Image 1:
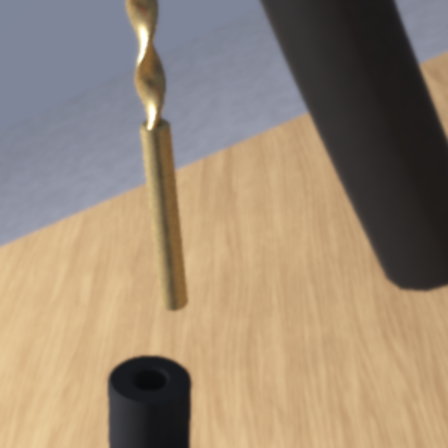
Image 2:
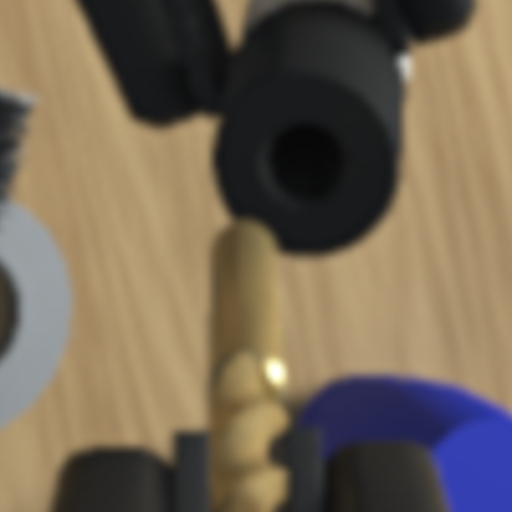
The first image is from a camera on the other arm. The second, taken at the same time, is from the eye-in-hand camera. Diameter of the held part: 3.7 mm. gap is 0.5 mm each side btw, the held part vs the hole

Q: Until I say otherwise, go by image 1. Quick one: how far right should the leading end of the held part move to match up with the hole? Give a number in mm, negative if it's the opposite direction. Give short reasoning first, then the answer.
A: Leading end at (174, 304), hole at (149, 378)
Gap along the axis ≈ 11.6 mm
Pushed straight in, it lands at (173, 376)
Its miss has a component of 23.9 px right
Scale that way ≈ 7.16 px/mm
Offset = 23.9 / 7.16 = 3.3 mm
Answer: -3.3
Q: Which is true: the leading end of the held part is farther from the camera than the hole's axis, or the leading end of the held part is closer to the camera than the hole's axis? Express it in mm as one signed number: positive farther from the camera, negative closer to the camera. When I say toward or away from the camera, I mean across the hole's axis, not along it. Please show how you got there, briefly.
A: Image 1: leading end at (174, 304), hole at (149, 378)
Image 2: leading end at (242, 253), hole at (305, 164)
Let g be the gap along the axis, d the offset away from image 1's camera, and s the offset to the right in image 1
s ≈ 3.3 mm
In image 1 it looks 9.6 mm out along the axis: 0.81 g + 0.59 d - 0.01 s = 9.6
In image 2 it looks 5.3 mm out along the axis: 0.31 g + 0.85 d + 0.42 s = 5.3
Solving: g = 11.6 mm, d = 0.4 mm
Answer: 0.4
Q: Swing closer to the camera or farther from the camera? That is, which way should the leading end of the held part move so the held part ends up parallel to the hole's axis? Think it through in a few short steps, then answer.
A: If it were straight, the held part would be seen about 59° from end-on
It's seen about 54° from end-on
Its rear end leans 59 - 54 = 5° closer to the camera, so its leading end points farther from the camera
Answer: Closer
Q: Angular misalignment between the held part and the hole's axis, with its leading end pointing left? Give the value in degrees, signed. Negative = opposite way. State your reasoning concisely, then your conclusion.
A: Leading end at (174, 304)
30 mm back along its center line: (152, 99)
If it were straight, that would be at (177, 92)
The difference has a component of 25.4 px left
At about 8.19 px/mm, that's 25.4 / 8.19 = 3.1 mm
Its rear end leans asin(3.1 / 30) = 6° that way, so its leading end points right
Answer: -6
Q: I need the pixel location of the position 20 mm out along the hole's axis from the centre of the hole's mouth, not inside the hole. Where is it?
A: (150, 250)
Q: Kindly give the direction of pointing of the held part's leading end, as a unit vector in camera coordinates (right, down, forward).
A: [0.10, 0.91, 0.41]
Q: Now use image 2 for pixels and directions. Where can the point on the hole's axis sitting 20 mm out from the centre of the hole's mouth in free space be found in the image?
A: (288, 283)
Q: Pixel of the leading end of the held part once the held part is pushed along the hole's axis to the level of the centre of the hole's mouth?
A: (255, 186)
